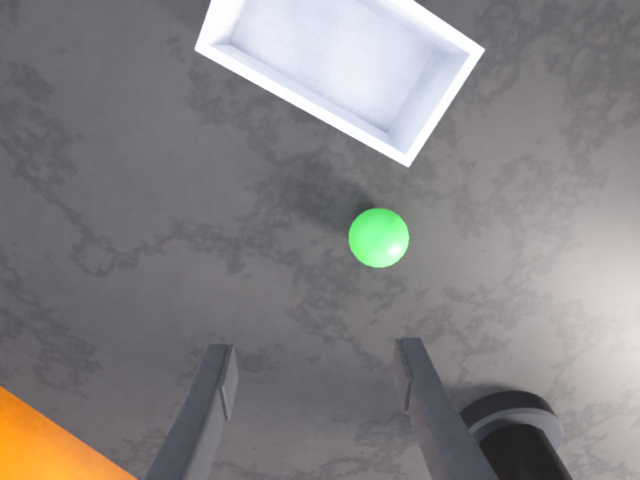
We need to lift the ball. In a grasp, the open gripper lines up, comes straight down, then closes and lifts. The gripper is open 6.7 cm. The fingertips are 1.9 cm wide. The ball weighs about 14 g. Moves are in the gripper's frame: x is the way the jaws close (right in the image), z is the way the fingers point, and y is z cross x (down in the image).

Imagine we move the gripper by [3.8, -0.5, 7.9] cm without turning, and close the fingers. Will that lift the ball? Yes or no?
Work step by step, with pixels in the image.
Open fingertips: [320, 254] and [430, 251]
Their height above the table: 2.0 cm
Way in: clear.
The fingers overlap it by 1.5 cm from their tips.
Width at the pads: 3.3 cm
Once gripped, the pads press on it about 10° from head-on.
Weight: about 14 g
Center of mass: [378, 237], 0.8 cm horizontally from the middle of where it's gripped
The pads can hold that.
Answer: Yes
